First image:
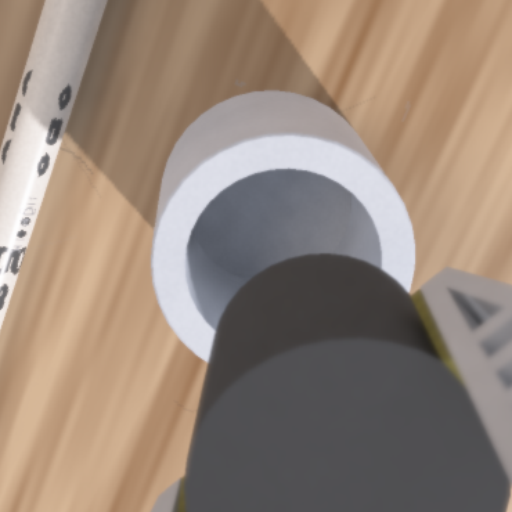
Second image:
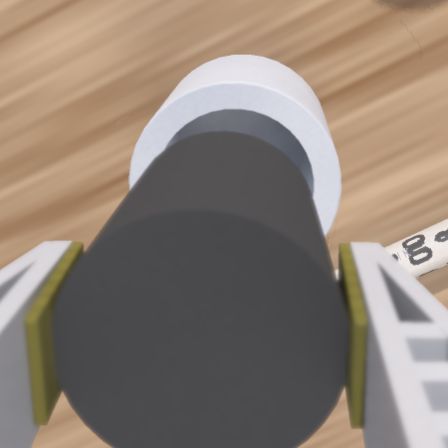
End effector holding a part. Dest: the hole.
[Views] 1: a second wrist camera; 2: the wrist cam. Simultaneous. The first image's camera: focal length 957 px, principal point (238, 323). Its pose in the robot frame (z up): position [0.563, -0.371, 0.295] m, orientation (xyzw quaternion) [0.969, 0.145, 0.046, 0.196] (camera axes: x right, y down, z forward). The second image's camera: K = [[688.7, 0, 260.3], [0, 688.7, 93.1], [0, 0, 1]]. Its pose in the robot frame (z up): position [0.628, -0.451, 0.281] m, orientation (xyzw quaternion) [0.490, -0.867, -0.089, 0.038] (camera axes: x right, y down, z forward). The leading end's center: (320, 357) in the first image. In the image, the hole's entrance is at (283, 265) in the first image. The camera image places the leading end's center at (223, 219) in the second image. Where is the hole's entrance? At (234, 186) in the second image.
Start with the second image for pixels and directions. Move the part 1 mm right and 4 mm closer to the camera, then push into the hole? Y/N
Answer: No. That move goes the wrong way. Tilt the part's tail end 3° closer to the camera, pivoting on its leading end. Shift the part 1 mm right and 4 mm farther from the camera. Then push it straight in.
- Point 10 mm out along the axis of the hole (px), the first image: (288, 286)
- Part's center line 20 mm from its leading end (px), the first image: (333, 420)
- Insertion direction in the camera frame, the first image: [-0.03, -0.39, 0.92]
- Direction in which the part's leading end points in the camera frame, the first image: [0.00, -0.36, 0.93]
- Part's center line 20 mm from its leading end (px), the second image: (212, 279)
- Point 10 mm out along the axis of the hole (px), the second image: (231, 202)
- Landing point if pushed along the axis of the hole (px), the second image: (233, 166)
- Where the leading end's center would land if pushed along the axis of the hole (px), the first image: (300, 282)
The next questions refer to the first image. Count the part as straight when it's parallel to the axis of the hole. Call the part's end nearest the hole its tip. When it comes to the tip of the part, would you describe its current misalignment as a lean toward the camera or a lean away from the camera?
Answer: Away
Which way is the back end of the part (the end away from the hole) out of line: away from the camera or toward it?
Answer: Toward it
